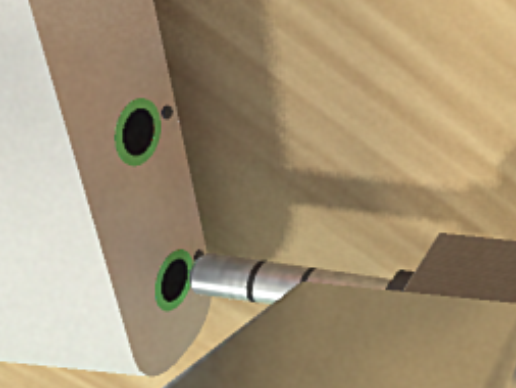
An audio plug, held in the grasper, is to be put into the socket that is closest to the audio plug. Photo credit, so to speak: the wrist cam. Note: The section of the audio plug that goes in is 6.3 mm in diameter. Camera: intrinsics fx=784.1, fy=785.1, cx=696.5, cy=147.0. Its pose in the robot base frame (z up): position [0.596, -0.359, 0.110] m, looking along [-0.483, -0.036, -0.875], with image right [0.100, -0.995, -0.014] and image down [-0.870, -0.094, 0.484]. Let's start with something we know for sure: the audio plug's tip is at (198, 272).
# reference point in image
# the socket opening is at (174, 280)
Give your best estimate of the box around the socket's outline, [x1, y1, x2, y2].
[160, 258, 187, 302]
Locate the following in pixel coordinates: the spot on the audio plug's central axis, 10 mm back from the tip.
(264, 282)
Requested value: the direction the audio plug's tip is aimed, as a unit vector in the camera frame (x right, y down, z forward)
[-0.99, -0.15, -0.04]
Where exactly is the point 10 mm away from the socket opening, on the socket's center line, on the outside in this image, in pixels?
(240, 287)
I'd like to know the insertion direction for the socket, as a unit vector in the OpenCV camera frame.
[-0.99, -0.12, -0.05]
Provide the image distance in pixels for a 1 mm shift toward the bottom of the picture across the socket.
6.8
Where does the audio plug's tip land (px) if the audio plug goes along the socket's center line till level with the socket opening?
(171, 269)
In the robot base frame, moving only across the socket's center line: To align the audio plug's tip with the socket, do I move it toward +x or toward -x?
-x
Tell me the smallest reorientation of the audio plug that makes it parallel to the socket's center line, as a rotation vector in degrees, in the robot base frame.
[1, 0, 1]
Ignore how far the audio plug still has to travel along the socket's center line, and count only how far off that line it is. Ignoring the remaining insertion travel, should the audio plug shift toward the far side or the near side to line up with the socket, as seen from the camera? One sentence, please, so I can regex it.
It should shift toward the far side.
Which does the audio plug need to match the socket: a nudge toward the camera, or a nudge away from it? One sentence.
It needs a nudge away from the camera.
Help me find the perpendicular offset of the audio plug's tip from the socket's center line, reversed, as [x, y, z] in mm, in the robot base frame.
[-2.1, 0.1, -0.1]
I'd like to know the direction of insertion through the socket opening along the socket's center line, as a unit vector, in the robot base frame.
[0.03, 1.00, 0.00]
